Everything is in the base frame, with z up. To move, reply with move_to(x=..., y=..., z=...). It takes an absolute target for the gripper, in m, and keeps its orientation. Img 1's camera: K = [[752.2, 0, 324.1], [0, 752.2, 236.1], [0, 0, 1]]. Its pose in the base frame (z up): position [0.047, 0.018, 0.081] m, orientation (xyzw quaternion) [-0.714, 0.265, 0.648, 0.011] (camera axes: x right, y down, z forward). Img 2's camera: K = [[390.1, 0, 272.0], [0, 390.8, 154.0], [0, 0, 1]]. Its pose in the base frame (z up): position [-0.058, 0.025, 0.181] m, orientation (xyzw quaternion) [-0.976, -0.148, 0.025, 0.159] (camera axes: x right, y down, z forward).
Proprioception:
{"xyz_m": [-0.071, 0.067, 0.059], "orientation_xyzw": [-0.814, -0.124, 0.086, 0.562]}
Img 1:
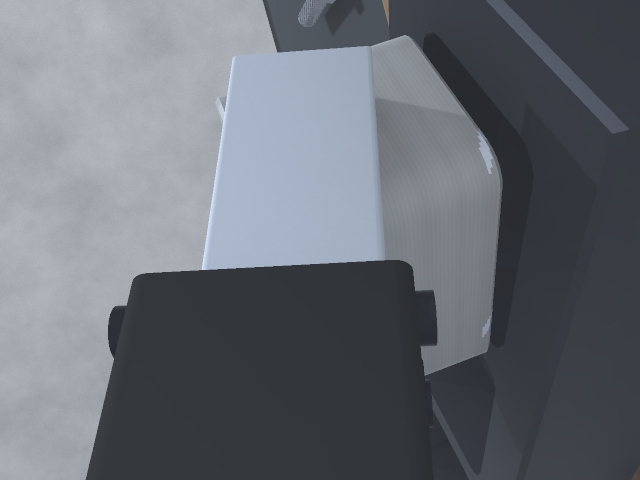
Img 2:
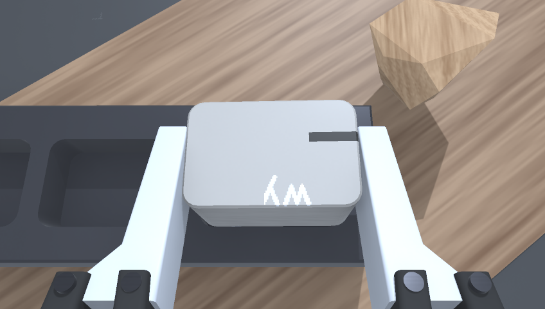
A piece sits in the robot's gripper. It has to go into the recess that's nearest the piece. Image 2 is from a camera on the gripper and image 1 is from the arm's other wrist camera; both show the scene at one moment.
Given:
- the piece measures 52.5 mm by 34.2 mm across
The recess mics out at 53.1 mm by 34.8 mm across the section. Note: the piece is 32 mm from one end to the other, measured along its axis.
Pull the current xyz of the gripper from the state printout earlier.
[-0.071, 0.067, 0.059]
